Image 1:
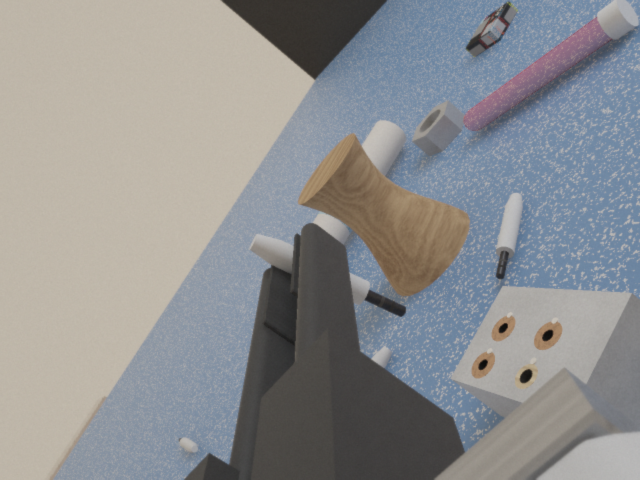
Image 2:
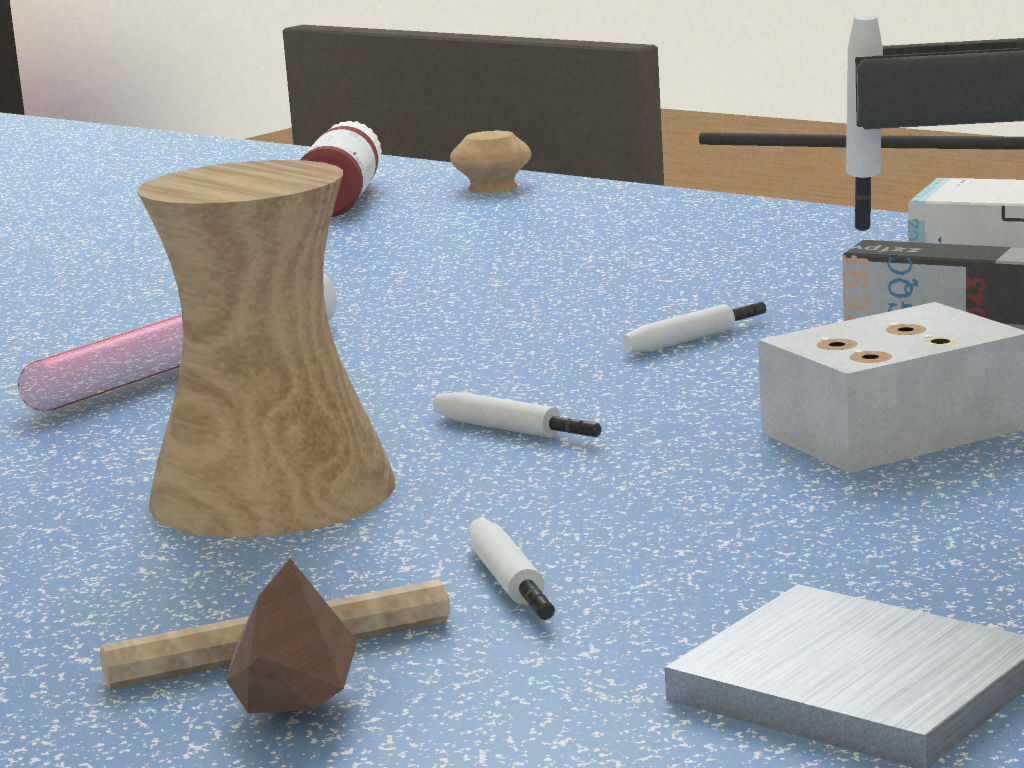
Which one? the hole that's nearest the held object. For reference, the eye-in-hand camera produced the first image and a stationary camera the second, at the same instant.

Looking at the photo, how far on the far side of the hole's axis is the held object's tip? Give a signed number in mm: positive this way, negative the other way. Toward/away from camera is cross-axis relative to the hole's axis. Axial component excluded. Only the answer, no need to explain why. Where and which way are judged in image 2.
-2
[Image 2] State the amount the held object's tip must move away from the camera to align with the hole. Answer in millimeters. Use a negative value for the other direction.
+2
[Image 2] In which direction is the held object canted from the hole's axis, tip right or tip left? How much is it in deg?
2° left
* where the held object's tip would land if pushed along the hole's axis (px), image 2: (865, 360)
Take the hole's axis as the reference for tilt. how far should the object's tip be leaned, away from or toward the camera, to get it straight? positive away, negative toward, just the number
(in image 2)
-11°
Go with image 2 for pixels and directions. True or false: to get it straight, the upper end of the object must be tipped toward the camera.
False
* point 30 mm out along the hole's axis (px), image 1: (411, 310)
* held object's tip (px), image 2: (862, 228)
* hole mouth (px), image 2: (870, 356)
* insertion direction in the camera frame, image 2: [0.07, 0.96, 0.29]
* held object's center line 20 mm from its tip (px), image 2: (863, 145)
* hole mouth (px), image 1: (483, 364)
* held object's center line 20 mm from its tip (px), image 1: (345, 284)
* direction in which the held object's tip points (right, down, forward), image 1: [0.88, 0.42, 0.20]
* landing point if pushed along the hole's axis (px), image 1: (476, 366)
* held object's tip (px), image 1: (404, 312)
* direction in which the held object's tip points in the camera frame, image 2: [0.06, 0.88, 0.47]
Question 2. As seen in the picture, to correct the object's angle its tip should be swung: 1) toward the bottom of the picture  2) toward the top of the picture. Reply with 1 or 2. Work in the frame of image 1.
1
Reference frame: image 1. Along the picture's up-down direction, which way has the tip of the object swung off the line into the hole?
Upward
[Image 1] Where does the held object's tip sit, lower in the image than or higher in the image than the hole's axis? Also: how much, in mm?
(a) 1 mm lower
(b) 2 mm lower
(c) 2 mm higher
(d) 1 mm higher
b
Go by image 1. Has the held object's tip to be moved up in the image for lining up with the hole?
yes
